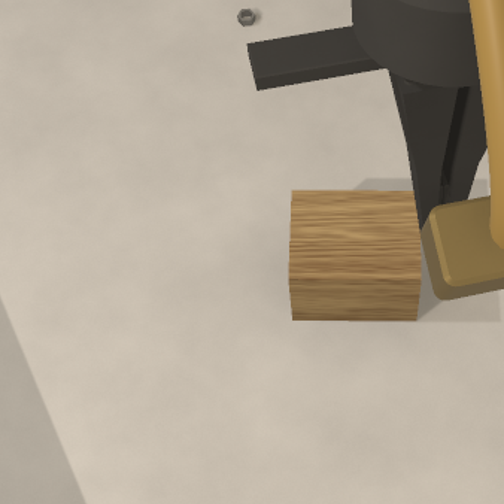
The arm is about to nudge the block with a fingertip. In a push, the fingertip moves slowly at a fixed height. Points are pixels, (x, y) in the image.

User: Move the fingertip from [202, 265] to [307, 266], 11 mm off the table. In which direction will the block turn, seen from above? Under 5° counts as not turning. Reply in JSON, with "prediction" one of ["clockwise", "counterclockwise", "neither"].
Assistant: {"prediction": "neither"}
